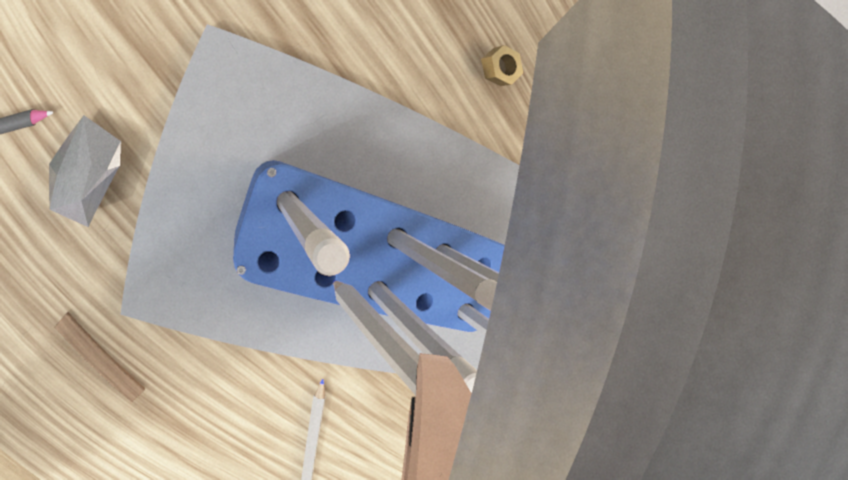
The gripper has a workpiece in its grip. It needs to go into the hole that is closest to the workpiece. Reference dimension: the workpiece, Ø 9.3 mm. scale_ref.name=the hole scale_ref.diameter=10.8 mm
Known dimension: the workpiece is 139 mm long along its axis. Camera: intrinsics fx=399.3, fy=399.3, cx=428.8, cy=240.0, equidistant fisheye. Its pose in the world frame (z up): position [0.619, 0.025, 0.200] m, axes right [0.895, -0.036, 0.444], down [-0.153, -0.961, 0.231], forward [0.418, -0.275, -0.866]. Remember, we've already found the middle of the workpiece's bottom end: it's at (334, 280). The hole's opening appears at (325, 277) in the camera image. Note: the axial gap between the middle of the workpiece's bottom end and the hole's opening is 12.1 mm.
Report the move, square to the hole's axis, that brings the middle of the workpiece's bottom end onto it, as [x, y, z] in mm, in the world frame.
[-1.7, -2.2, 0.0]
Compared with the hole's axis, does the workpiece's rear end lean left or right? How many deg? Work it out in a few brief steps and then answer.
Leading end at (334, 280)
50 mm back along its center line: (376, 330)
If it were straight, that would be at (366, 325)
The difference has a component of 9.9 px right
At about 2.67 px/mm, that's 9.9 / 2.67 = 3.7 mm
Its rear end leans asin(3.7 / 50) = 4° that way, so its leading end points left
Answer: 4 degrees right
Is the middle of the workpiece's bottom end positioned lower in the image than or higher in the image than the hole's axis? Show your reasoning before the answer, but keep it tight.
Leading end at (334, 280), hole at (325, 277)
Gap along the axis ≈ 12.1 mm
Pushed straight in, it lands at (328, 272)
Its miss has a component of 4.3 px up in the image
Scale that way ≈ 1.91 px/mm
Offset = 4.3 / 1.91 = 2.3 mm
Answer: Higher
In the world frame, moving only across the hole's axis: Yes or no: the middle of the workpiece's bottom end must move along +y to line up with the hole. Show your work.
Move right ≈ -1.7 mm, along [1.00, -0.04, 0.00]
Move down in the image ≈ 2.3 mm, along [-0.04, -1.00, 0.00]
y: -1.7 × -0.04 + 2.3 × -1.0 = -2.2 mm
Answer: No
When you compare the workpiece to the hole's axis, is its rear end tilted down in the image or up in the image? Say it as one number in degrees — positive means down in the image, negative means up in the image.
3
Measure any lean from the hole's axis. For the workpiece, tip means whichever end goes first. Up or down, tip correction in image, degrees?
Down 3°
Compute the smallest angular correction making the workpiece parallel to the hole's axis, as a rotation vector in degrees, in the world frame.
[-3, -4, 0]
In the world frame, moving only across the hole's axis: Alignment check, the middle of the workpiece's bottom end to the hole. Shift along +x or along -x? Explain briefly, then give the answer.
Move right ≈ -1.7 mm, along [1.00, -0.04, 0.00]
Move down in the image ≈ 2.3 mm, along [-0.04, -1.00, 0.00]
x: -1.7 × 1.0 + 2.3 × -0.04 = -1.8 mm
Answer: -x
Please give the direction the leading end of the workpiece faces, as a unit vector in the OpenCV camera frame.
[-0.51, -0.27, 0.82]
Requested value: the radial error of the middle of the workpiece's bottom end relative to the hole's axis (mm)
2.8
